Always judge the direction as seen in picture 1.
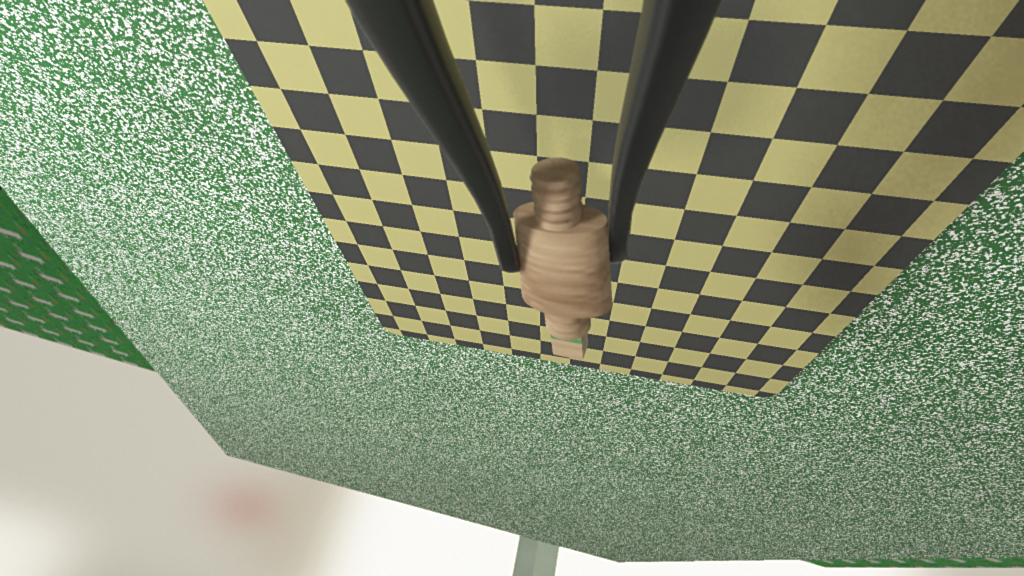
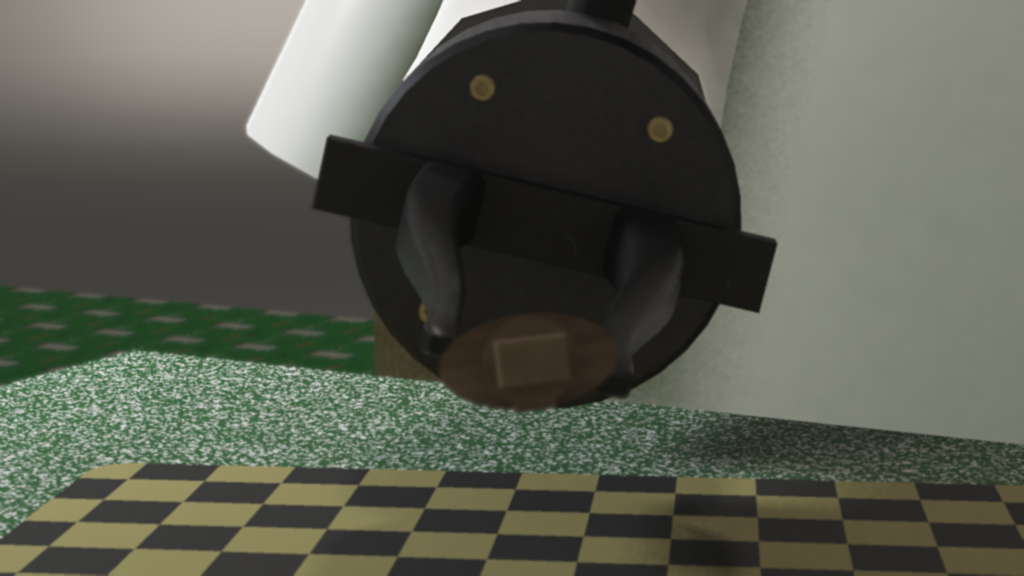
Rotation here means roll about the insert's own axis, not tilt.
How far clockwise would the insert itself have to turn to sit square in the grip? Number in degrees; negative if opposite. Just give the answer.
-20
